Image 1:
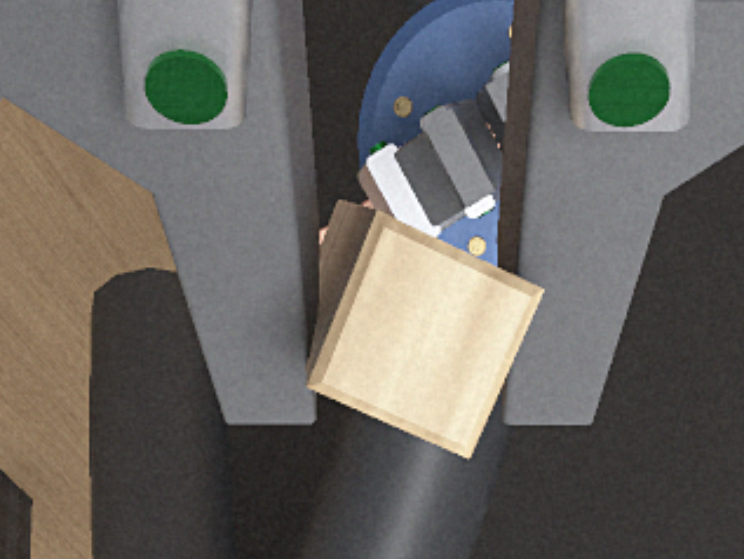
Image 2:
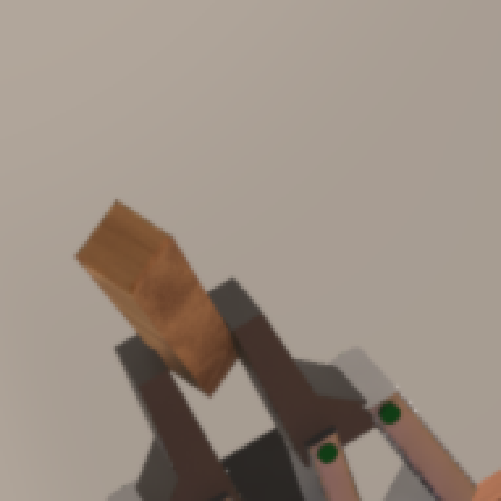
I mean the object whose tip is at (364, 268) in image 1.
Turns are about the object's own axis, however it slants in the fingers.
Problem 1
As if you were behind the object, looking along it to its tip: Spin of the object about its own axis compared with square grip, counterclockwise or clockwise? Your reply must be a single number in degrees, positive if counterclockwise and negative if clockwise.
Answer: -23.8
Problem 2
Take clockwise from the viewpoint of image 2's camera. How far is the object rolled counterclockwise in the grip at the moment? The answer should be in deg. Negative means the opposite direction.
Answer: +23.8
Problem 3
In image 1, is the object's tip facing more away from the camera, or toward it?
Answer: Away
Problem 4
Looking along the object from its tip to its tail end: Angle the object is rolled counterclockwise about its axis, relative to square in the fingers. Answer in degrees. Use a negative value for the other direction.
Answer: +23.8
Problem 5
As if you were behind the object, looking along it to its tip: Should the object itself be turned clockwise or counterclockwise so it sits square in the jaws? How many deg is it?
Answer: 23.8 degrees counterclockwise
